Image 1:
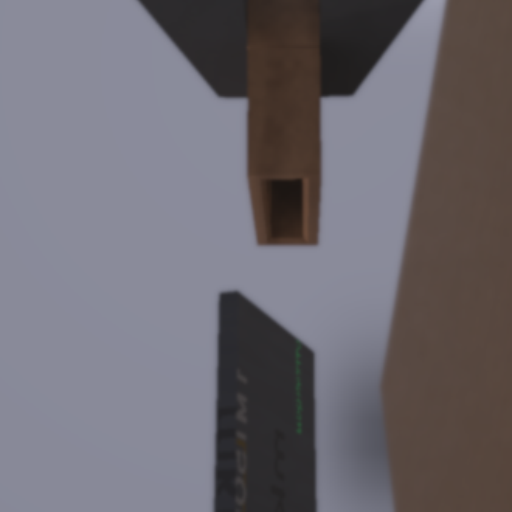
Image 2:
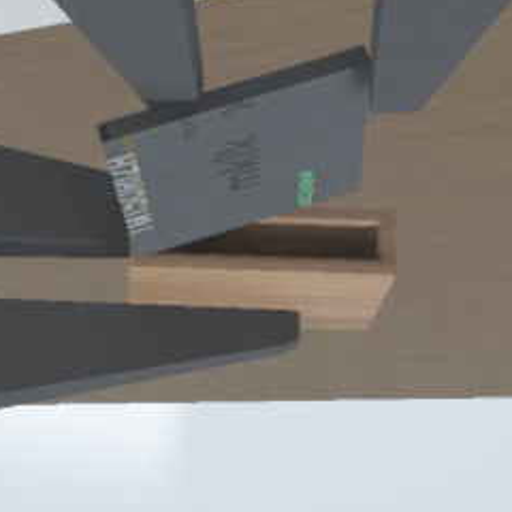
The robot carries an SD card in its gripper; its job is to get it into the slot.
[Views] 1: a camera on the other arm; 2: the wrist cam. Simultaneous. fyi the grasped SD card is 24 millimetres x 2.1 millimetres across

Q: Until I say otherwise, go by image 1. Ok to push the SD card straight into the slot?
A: No. Swing the SD card's rear end 6° away from the camera, pivoting on its leading end. Turn it 18° clockwise, as seen from its rear end. Shift the SD card 1.8 mm right and 2.8 mm away from the camera. Then guide it straight in.
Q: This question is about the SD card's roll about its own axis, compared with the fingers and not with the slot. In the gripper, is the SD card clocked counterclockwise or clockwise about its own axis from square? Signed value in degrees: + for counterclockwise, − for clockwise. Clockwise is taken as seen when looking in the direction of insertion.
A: 18
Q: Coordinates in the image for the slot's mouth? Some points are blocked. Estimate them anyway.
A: (286, 214)
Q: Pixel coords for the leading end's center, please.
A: (270, 323)
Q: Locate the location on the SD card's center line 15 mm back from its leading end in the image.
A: (270, 472)
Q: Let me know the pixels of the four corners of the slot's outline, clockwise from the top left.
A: (265, 180), (303, 180), (303, 242), (271, 242)
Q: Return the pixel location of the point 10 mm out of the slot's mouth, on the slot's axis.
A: (286, 304)
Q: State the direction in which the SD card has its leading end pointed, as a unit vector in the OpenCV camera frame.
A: [-0.01, -0.88, 0.47]
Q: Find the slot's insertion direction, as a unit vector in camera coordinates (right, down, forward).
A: [-0.01, -0.92, 0.38]
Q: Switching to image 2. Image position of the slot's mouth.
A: (263, 237)
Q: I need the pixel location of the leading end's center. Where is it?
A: (246, 215)
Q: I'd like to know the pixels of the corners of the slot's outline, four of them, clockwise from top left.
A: (148, 216), (379, 224), (379, 258), (146, 250)
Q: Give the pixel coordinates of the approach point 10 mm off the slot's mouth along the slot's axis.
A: (271, 208)
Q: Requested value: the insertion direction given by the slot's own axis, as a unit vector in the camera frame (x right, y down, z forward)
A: [-0.08, 0.41, 0.91]
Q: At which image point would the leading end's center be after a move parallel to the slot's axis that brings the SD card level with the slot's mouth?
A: (238, 251)
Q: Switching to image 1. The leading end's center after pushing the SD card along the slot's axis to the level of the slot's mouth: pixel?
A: (270, 207)
